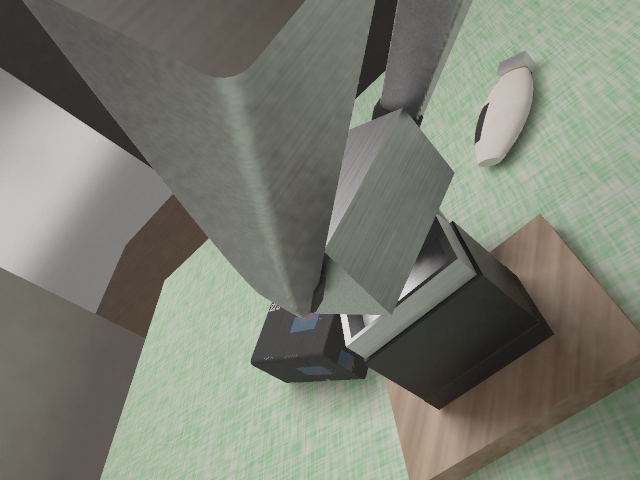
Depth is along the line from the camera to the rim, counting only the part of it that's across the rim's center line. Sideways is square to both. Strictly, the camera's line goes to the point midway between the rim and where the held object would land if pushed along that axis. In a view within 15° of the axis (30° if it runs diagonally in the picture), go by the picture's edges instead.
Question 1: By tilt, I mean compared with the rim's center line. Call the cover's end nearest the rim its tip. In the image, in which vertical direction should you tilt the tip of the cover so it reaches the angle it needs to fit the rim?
Up

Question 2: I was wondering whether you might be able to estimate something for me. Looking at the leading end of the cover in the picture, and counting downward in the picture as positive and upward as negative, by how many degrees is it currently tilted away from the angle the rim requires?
+7°

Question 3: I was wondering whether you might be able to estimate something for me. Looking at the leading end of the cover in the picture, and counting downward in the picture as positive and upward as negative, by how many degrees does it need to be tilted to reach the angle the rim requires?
-7°

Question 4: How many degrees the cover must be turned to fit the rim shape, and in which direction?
51° clockwise

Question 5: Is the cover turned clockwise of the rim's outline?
No.

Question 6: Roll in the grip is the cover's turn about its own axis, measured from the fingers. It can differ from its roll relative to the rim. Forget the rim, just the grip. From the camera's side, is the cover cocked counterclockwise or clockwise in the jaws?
counterclockwise

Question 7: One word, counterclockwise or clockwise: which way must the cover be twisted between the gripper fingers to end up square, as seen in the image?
clockwise

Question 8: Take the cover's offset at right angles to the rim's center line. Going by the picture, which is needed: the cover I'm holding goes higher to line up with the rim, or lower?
lower

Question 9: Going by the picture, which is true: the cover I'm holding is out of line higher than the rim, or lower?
higher

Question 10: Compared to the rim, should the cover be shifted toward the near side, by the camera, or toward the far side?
Toward the far side, 2.2 mm.

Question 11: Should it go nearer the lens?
No
